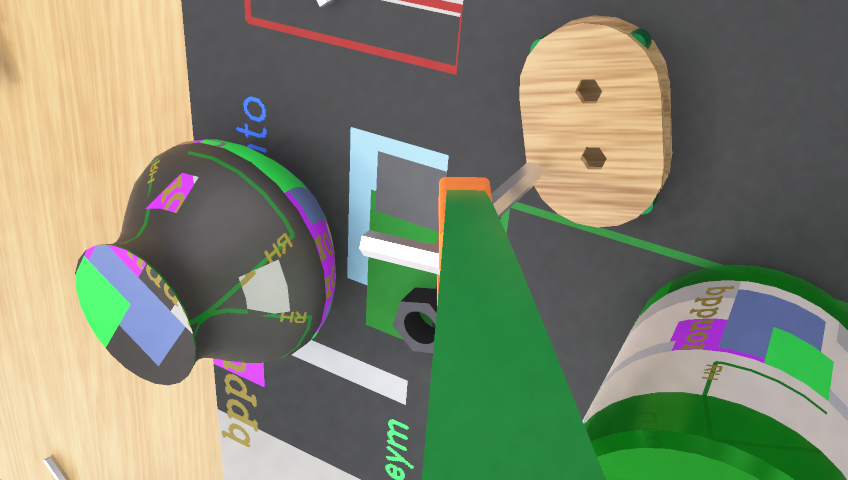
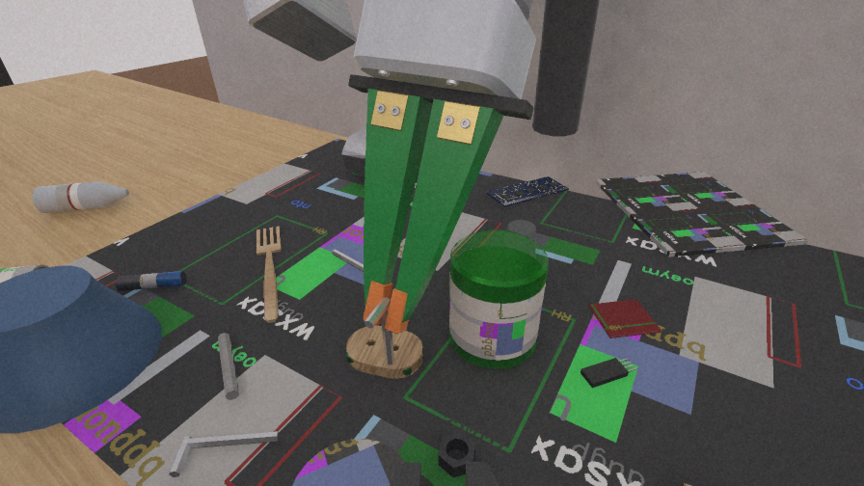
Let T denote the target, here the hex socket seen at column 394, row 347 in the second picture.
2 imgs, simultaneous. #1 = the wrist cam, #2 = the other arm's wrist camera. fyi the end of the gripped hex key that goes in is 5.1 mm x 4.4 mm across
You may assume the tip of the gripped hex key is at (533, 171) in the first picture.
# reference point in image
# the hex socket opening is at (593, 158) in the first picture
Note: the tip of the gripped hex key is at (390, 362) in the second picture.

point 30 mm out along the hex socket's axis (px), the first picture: (543, 213)
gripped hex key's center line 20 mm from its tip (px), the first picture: (494, 207)
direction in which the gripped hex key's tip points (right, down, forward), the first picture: [0.51, -0.43, 0.74]
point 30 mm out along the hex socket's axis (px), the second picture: (391, 308)
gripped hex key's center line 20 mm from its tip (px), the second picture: (387, 337)
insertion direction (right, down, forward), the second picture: [0.01, 0.84, 0.55]
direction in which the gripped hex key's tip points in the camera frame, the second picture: [0.01, 0.81, 0.58]
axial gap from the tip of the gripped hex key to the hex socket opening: 0.0026 m
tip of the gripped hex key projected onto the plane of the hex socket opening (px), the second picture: (390, 365)
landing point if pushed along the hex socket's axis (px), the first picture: (537, 167)
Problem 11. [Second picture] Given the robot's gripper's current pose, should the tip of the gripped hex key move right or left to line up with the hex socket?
right
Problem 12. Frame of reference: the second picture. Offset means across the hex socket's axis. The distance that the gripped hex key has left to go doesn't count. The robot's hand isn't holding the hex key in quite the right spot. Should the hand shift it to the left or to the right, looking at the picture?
It should shift it to the right.
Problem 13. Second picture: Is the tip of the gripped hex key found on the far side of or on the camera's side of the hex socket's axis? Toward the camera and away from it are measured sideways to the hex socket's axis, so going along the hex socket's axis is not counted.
camera's side
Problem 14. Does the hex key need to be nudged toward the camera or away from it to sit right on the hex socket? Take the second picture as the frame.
Away from it
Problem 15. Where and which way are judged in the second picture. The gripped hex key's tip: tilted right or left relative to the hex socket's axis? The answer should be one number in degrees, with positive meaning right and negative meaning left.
0
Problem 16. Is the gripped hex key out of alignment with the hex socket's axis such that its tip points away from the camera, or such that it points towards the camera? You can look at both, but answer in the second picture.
away
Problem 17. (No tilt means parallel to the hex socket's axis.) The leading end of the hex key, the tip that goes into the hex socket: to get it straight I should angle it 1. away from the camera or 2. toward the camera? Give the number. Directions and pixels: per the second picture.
2
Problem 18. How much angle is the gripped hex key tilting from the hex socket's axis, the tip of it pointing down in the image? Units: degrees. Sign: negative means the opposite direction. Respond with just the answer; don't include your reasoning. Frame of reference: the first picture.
-1
